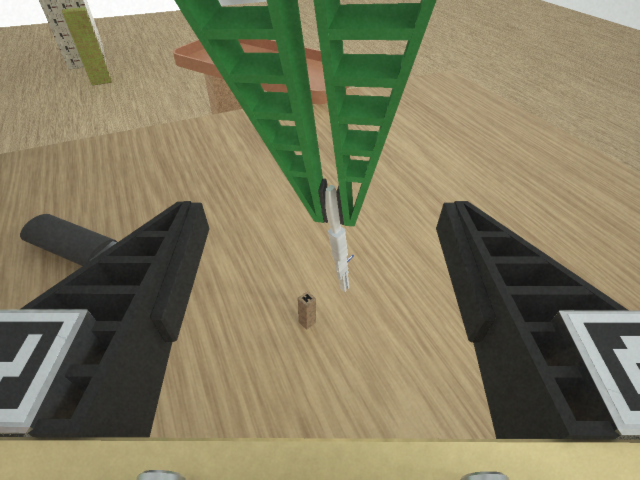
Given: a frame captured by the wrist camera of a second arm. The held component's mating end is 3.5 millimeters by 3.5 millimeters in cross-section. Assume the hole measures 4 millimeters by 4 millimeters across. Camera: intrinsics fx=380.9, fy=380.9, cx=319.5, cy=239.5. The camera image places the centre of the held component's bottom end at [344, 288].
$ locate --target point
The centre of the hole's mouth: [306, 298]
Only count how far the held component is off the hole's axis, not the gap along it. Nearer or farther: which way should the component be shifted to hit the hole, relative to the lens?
Nearer
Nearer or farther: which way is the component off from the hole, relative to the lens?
Farther
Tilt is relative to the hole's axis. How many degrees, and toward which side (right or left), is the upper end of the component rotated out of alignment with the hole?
8° to the left
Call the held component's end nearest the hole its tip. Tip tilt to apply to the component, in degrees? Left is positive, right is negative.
+8°
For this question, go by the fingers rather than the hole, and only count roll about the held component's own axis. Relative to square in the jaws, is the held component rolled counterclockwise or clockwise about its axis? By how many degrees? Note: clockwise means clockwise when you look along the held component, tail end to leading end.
Unclear from this view: probably between 60° clockwise and 18° clockwise. A closer look or another angle would help.
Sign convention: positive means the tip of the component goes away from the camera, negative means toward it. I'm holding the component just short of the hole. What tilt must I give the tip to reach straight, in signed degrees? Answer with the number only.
-9
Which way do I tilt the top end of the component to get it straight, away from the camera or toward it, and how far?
Away from the camera, 9 degrees
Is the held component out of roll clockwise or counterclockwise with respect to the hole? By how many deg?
Hard to tell from this view: probably between 6° clockwise and 36° counterclockwise. I'd look again from closer, or from another side.
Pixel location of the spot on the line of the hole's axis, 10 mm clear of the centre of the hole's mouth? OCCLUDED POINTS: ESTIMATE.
[306, 286]
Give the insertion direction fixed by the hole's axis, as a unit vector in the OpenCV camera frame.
[-0.02, 0.71, 0.70]
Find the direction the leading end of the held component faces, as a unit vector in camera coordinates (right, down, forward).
[0.12, 0.59, 0.80]
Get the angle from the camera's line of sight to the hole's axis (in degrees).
37°
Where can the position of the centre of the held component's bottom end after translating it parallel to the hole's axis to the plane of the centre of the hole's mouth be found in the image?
[344, 288]
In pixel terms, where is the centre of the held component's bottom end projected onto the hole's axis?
[306, 297]
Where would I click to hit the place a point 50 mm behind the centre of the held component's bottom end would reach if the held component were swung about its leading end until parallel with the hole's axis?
[352, 216]
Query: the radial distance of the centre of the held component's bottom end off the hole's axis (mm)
20.7 mm
